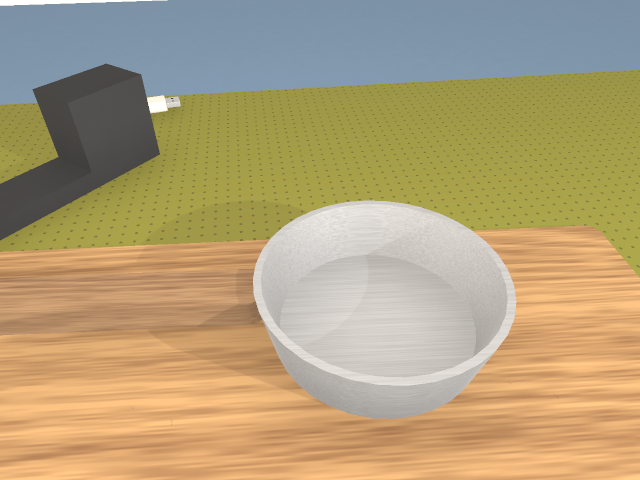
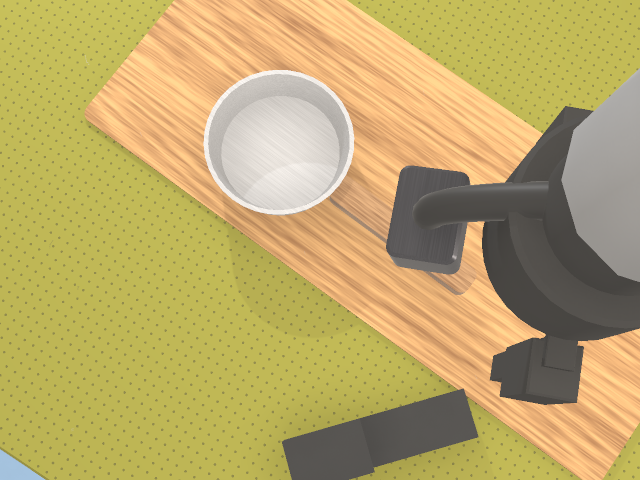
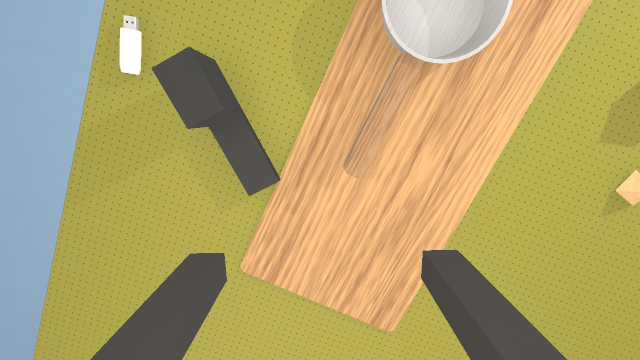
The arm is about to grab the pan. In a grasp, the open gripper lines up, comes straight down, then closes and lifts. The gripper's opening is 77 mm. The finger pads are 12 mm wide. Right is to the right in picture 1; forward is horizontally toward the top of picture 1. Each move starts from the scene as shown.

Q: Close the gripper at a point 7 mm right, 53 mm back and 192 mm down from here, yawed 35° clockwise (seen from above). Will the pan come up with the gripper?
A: No.

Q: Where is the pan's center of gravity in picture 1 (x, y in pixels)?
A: (350, 308)

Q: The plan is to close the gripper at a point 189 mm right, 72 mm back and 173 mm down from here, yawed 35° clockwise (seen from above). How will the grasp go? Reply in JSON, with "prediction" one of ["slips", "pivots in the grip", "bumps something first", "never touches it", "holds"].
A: {"prediction": "never touches it"}

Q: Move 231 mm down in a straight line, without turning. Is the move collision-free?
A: No.

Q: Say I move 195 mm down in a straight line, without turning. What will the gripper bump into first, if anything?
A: The pan

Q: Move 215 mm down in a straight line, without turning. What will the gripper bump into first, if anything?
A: The pan
